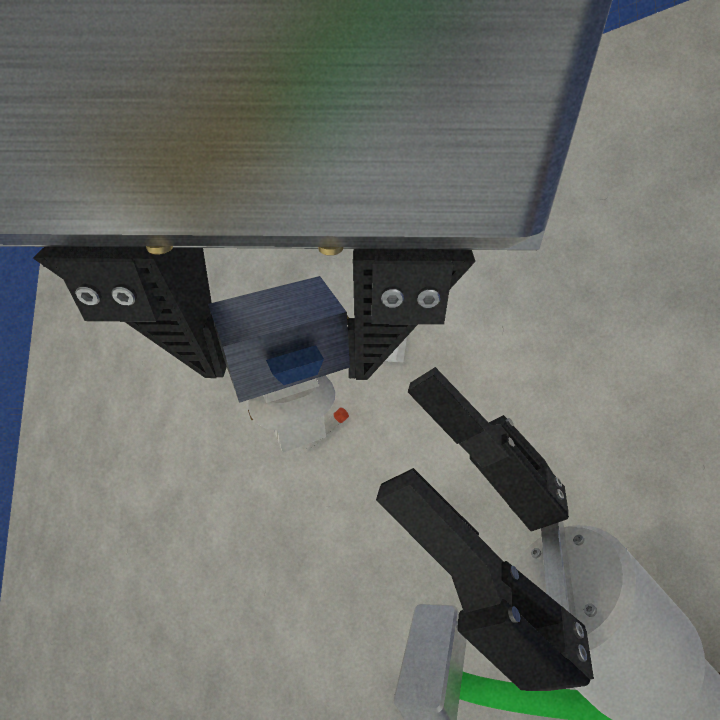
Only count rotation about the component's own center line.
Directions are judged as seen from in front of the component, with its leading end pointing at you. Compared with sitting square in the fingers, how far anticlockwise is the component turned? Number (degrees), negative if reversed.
-25

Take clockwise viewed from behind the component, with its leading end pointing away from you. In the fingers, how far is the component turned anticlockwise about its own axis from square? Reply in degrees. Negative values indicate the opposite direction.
25
